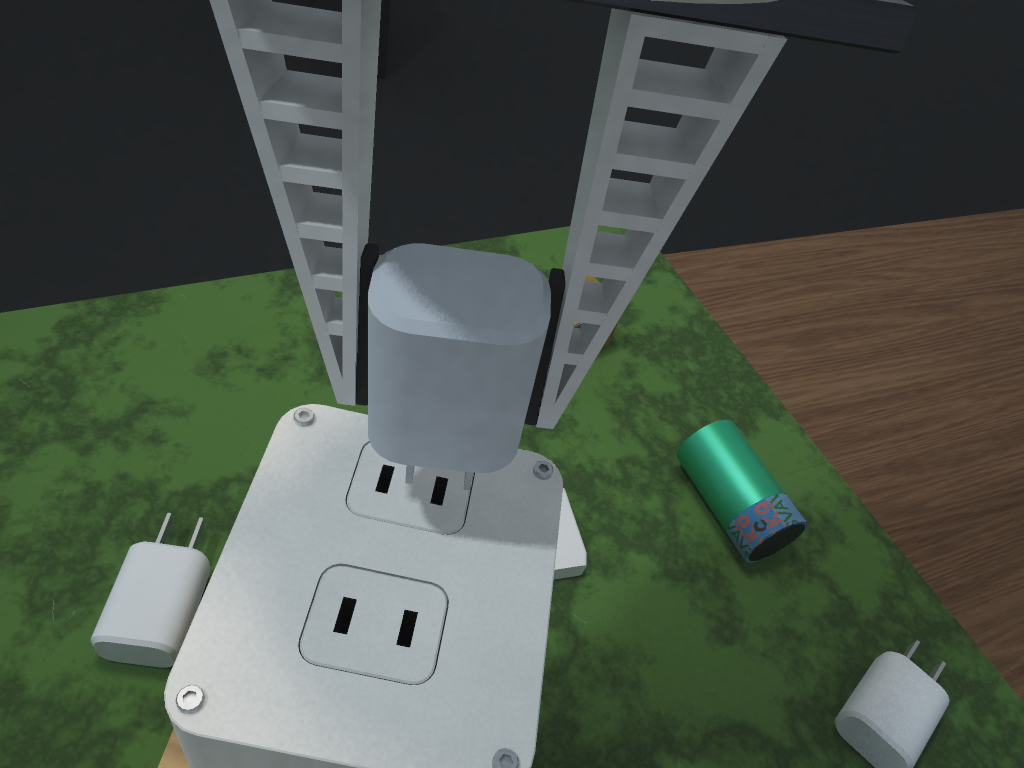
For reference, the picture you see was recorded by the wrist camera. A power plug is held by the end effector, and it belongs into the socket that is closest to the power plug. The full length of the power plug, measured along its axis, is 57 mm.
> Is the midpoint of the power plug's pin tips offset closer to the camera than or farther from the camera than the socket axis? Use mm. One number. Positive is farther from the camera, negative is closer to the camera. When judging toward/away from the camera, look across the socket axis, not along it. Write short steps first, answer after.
Lower end at (439, 475), socket at (412, 484)
Gap along the axis ≈ 8.3 mm
Pushed straight in, it lands at (434, 496)
Its miss has a component of 7.2 px closer to the camera
Scale that way ≈ 3.7 px/mm
Offset = 7.2 / 3.7 = 1.9 mm
Final answer: -1.9
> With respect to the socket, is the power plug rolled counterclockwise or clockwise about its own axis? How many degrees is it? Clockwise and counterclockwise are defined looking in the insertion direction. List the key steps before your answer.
Across its lower end, its midline runs from (407, 472) to (471, 479)
Matched to the socket, that would run from (407, 469) to (470, 481)
So it's rolled about 5° counterclockwise
Final answer: 5° counterclockwise
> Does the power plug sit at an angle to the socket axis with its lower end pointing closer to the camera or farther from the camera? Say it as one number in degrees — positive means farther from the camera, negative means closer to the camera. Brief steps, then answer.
If it were straight, the power plug would be seen about 34° from end-on
It's seen about 33° from end-on
Its rear end leans 34 - 33 = 1° closer to the camera, so its lower end points farther from the camera
Final answer: 1
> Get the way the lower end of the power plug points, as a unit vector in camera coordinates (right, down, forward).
[-0.14, 0.64, 0.76]
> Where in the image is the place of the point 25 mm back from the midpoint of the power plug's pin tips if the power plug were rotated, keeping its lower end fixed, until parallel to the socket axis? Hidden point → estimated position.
(454, 404)
